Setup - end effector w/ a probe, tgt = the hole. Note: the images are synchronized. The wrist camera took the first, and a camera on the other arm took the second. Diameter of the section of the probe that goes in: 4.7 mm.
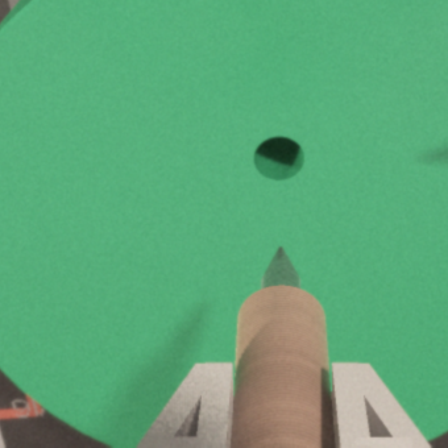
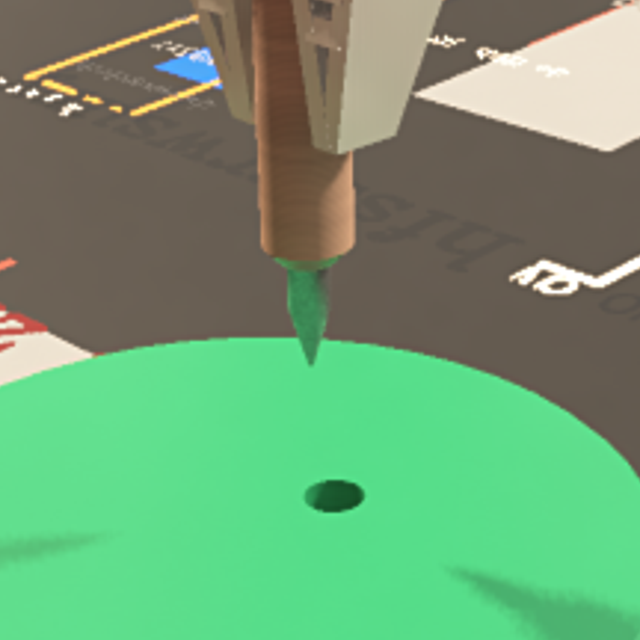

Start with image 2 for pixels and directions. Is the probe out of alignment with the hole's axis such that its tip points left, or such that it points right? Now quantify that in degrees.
1 deg left

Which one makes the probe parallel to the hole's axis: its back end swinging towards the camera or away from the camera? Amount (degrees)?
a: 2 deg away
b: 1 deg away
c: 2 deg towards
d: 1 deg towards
c

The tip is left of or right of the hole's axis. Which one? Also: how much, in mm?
2.1 mm left

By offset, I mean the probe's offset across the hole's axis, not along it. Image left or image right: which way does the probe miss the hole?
Image left

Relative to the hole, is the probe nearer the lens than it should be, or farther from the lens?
Nearer

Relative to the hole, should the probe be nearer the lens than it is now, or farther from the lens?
Farther
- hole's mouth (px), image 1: (279, 158)
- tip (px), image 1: (280, 248)
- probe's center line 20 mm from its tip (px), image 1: (281, 354)
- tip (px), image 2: (311, 364)
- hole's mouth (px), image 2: (334, 496)
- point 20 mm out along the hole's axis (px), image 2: (329, 343)
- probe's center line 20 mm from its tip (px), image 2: (306, 194)
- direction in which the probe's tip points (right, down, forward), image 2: [0.07, 0.85, 0.52]
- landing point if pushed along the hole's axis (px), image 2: (316, 502)
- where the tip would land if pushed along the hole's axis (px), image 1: (277, 173)

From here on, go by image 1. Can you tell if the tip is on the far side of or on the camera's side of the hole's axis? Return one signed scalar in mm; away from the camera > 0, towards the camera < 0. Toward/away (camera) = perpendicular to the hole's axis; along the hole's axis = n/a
+2.5

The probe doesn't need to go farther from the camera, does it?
No, it doesn't.

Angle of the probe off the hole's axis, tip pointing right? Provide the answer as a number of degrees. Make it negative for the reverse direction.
+1

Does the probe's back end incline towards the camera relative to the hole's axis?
yes

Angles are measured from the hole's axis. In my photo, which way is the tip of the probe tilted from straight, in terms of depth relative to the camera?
Away from the camera
